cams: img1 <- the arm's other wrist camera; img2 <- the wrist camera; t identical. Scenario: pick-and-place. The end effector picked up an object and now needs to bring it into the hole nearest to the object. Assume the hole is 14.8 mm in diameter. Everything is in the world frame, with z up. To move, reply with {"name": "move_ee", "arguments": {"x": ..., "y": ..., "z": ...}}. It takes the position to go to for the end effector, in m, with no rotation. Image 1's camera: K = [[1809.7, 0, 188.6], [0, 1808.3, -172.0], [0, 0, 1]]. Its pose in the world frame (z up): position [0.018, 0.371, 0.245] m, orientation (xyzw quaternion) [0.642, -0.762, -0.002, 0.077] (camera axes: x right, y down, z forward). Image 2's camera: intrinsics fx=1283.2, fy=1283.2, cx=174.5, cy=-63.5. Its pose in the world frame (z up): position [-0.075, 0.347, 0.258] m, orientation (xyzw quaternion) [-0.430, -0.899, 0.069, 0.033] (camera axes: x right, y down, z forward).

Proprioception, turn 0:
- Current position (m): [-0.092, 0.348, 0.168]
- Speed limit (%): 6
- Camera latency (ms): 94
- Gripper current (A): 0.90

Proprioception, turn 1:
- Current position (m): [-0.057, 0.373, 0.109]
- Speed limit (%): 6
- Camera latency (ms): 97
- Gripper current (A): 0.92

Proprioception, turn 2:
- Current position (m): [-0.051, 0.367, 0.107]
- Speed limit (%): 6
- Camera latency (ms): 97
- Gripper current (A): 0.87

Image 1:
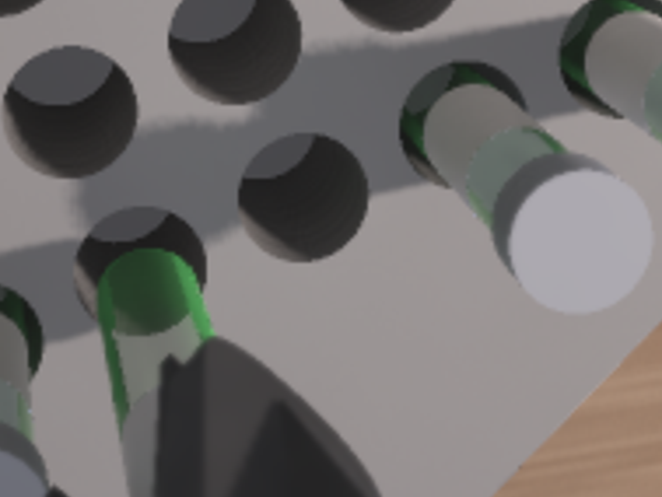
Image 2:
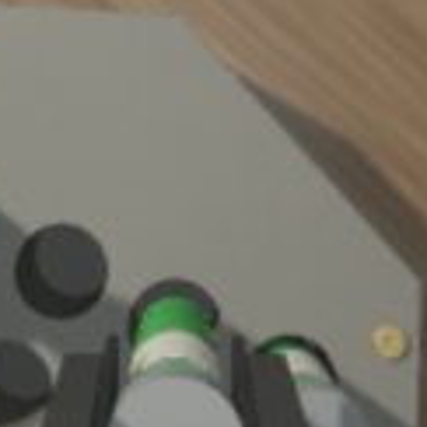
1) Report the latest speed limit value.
6%
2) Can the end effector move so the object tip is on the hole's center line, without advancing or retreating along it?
{"name": "move_ee", "arguments": {"x": -0.051, "y": 0.367, "z": 0.107}}
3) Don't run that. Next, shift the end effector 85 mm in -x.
{"name": "move_ee", "arguments": {"x": -0.136, "y": 0.367, "z": 0.107}}
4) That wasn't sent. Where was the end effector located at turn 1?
[-0.057, 0.373, 0.109]
